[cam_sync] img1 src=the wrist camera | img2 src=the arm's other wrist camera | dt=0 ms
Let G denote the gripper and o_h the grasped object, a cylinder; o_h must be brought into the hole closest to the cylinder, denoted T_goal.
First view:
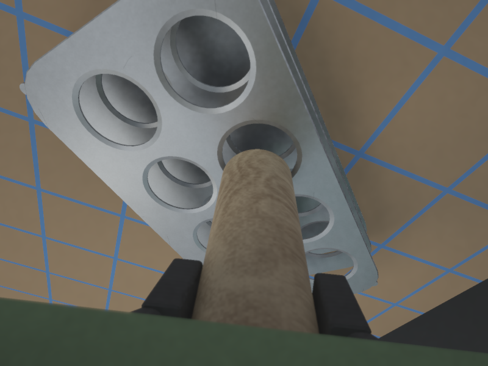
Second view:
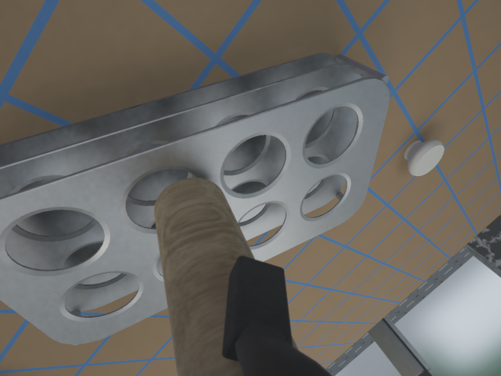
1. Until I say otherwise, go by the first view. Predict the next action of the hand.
Tilt the cylinder's rear end 3 degrees to the left and 10 degrees away from the viewer, pivoting on its tip. Shift the cylinder 10 mm toward the viewer. Then slide it straight in.
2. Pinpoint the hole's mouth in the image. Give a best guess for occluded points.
(259, 157)
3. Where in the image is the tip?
(256, 180)
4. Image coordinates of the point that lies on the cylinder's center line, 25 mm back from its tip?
(256, 216)
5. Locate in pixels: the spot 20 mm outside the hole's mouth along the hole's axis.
(255, 189)
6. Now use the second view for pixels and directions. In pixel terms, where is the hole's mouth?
(166, 202)
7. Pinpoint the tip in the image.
(191, 208)
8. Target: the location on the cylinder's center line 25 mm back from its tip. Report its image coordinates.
(203, 248)
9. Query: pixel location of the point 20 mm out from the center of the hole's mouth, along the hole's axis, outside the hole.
(181, 235)
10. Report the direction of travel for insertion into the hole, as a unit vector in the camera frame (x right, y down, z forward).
[-0.45, -0.60, 0.67]
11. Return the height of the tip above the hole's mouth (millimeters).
4
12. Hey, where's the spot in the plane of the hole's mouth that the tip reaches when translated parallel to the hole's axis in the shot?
(188, 202)
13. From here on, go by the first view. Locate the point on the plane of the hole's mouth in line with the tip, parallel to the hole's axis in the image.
(257, 175)
